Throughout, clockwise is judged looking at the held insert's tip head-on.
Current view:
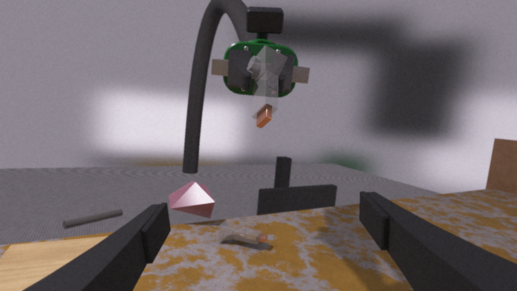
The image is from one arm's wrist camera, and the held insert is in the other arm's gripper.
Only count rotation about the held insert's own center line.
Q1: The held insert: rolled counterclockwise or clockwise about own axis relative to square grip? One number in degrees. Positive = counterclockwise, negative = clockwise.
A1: -27
